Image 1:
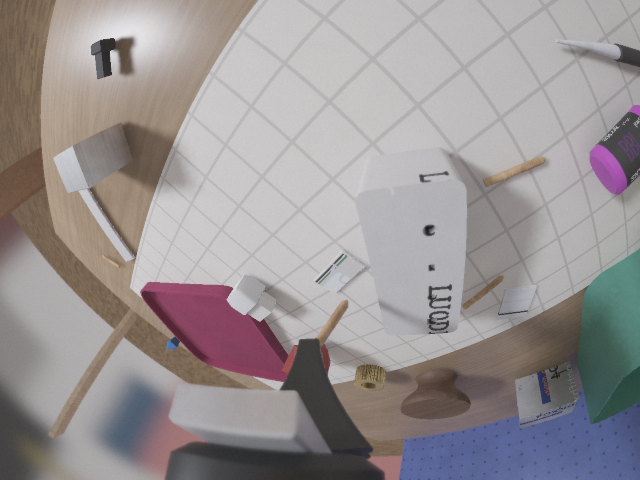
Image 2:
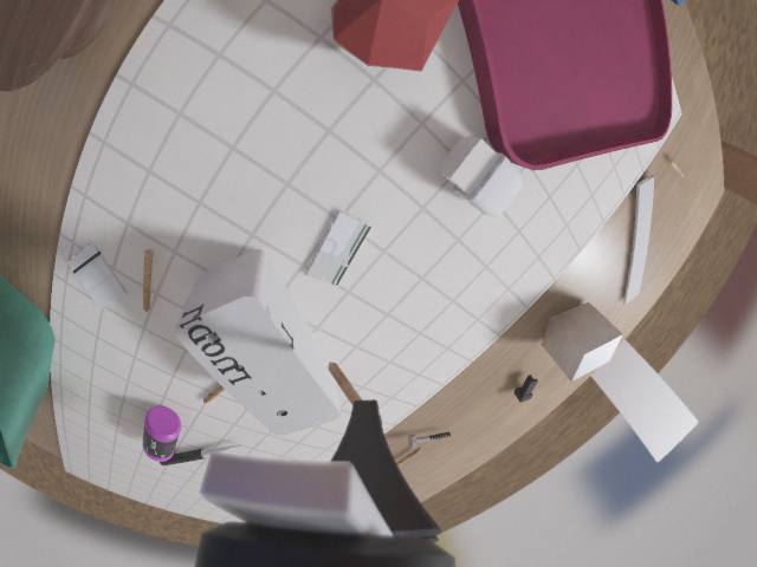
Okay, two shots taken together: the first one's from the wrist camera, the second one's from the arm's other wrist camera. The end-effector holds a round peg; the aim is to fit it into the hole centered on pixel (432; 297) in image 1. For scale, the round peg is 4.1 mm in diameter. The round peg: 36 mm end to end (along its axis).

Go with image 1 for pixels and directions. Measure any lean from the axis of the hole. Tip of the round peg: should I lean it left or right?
Left.
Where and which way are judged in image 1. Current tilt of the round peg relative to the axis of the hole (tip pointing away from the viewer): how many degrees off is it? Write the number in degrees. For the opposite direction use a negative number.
0
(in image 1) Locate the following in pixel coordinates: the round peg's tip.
(347, 300)
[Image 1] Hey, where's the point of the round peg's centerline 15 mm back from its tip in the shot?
(330, 325)
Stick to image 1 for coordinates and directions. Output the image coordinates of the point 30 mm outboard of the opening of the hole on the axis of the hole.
(434, 355)
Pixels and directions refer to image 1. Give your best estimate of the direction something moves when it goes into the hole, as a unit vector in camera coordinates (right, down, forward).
[0.24, -0.59, 0.77]
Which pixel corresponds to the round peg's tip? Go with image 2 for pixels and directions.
(330, 363)
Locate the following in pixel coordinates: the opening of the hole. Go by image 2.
(239, 368)
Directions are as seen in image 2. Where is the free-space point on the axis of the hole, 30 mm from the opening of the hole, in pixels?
(233, 429)
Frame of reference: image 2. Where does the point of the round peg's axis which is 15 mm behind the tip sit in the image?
(347, 388)
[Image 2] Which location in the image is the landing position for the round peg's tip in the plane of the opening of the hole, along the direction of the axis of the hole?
(328, 351)
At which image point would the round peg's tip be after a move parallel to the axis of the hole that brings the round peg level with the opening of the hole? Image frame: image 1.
(349, 290)
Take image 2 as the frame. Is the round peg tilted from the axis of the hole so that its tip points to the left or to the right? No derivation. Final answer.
Left
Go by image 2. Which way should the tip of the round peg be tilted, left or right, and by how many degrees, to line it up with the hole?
Right, 17 degrees
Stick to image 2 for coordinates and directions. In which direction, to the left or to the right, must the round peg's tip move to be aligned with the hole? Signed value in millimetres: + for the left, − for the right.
36.9
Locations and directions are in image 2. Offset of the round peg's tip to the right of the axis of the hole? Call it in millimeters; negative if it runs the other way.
36.9
